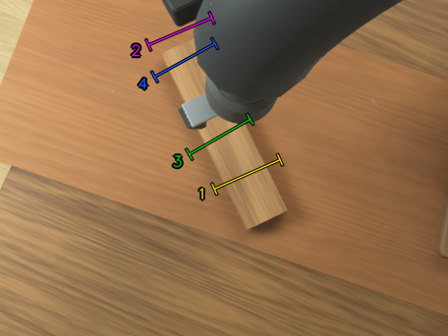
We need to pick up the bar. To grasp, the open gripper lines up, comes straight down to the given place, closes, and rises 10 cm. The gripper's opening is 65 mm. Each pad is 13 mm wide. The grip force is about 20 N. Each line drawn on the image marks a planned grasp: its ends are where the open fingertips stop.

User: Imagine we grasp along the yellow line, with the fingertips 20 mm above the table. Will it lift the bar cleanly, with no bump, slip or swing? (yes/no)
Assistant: no
